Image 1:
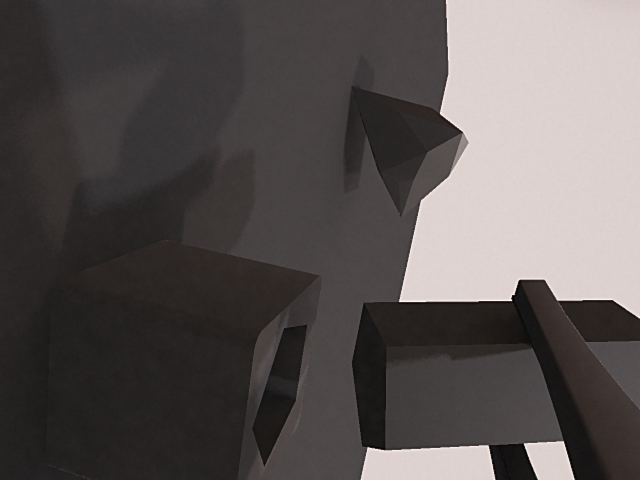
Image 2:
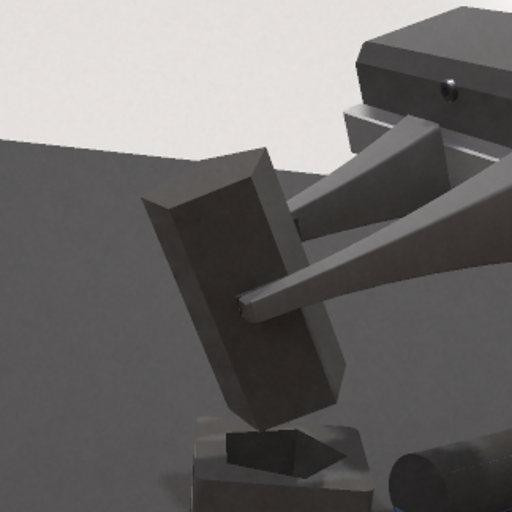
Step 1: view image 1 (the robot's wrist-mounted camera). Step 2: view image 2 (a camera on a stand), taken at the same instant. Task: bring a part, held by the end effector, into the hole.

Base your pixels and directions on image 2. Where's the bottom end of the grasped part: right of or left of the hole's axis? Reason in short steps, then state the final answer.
Tip at (290, 395), hole at (280, 451)
Gap along the axis ≈ 15.4 mm
Pushed straight in, it lands at (283, 463)
Its miss has a component of 3.9 px right
Scale that way ≈ 4.69 px/mm
Offset = 3.9 / 4.69 = 0.8 mm
Answer: Right

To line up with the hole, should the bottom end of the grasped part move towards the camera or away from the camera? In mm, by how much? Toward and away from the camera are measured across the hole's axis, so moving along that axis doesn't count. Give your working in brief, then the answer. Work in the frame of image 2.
Image 2: tip at (290, 395), hole at (280, 451)
Image 1: tip at (368, 380), hole at (282, 388)
Let g be the gap along the axis, d the offset away from image 2's camera, and s the offset to the right in image 2
s ≈ 0.8 mm
In image 2 it looks 11.9 mm out along the axis: 0.92 g + 0.38 d = 11.9
In image 1 it looks -5.3 mm across the axis (down is positive): 0.91 d + 0.42 s = -5.3
Solving: g = 15.5 mm, d = -6.2 mm
Answer: 6.2 mm away

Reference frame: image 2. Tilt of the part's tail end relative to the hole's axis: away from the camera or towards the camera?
Towards

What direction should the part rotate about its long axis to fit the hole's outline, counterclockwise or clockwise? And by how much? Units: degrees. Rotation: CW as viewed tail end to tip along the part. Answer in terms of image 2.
23 deg clockwise

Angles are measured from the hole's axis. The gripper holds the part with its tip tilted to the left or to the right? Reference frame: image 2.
The tip is tilted to the right.

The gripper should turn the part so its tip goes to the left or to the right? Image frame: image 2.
So the tip goes to the left.
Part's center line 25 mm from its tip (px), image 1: (501, 376)
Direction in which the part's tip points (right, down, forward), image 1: [-0.99, -0.01, -0.16]
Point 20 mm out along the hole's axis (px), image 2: (289, 364)
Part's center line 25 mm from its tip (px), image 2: (249, 290)
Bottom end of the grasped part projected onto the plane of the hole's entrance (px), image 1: (286, 358)
